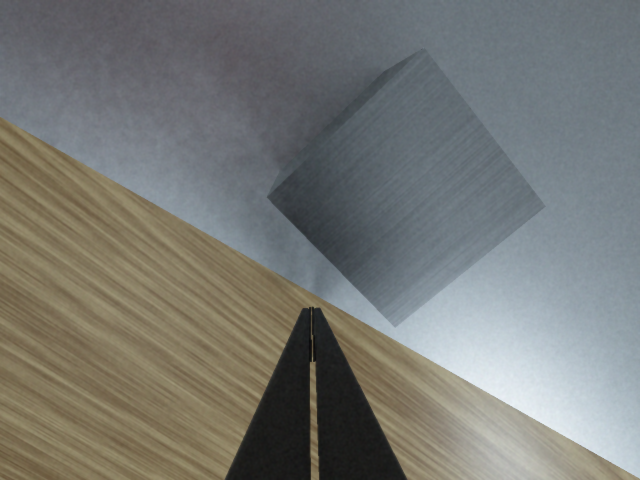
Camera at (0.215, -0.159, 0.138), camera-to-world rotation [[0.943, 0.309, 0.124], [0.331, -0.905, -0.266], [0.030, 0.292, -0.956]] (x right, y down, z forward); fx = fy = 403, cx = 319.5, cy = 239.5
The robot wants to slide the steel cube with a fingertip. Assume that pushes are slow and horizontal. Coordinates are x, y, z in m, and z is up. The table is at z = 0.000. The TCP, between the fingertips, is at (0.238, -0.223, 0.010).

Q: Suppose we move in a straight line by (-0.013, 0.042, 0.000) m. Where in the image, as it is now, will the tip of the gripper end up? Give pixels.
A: (314, 193)

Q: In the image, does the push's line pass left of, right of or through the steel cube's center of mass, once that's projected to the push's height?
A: Left of it

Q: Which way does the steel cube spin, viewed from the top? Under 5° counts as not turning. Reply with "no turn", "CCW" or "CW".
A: CW
